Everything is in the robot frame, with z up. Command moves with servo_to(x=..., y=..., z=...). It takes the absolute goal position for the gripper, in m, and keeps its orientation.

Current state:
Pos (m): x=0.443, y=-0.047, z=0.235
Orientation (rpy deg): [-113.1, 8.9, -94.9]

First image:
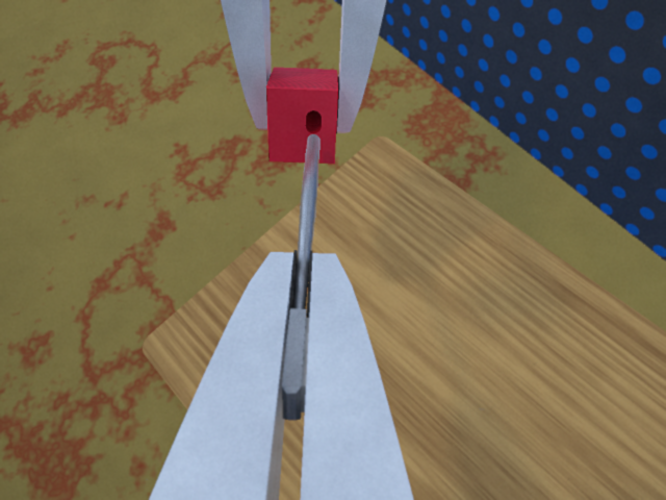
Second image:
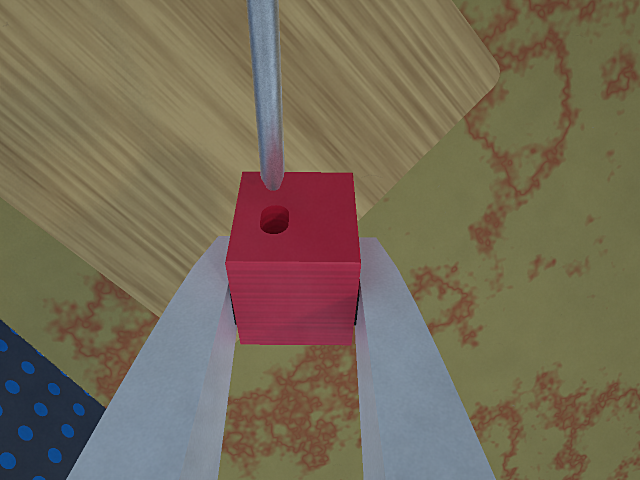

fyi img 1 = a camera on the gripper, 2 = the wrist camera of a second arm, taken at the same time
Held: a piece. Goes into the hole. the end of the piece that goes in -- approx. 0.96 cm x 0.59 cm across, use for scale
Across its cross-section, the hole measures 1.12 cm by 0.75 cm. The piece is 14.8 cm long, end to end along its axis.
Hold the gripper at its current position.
servo_to(x=0.443, y=-0.047, z=0.235)
